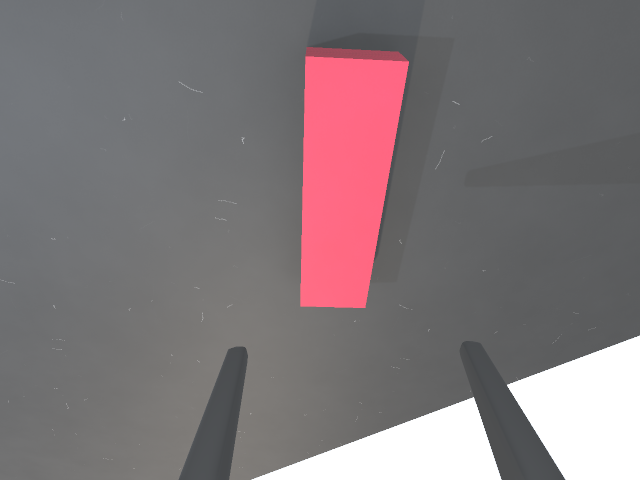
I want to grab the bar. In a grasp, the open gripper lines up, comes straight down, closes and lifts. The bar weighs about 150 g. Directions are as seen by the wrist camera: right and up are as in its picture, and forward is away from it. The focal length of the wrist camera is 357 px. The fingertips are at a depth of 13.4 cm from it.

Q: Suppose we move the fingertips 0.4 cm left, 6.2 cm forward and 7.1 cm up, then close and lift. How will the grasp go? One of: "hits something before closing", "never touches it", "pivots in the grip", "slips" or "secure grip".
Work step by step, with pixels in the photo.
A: Open fingertips: (263, 187) and (409, 183)
Their height above the table: 1.8 cm
Way in: clear.
The fingers overlap it by 0.7 cm from their tips.
Width at the pads: 4.4 cm
Once gripped, the pads press on it head-on.
Weight: about 150 g
Center of mass: (341, 200), 1.3 cm horizontally from the middle of where it's gripped
The pads can hold that.
Answer: secure grip

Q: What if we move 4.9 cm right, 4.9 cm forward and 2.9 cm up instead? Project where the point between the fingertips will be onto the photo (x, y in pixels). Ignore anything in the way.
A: (440, 263)

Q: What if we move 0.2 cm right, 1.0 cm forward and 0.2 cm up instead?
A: (356, 337)
